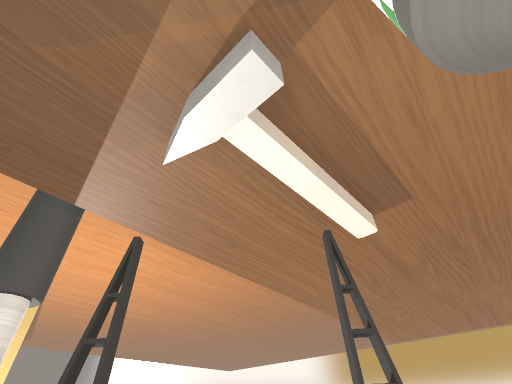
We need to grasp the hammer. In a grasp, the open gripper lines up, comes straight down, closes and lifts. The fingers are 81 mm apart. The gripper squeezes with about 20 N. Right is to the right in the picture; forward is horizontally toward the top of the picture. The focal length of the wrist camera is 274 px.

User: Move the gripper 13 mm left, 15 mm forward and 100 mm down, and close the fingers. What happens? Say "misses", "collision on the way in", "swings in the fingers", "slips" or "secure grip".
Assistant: swings in the fingers
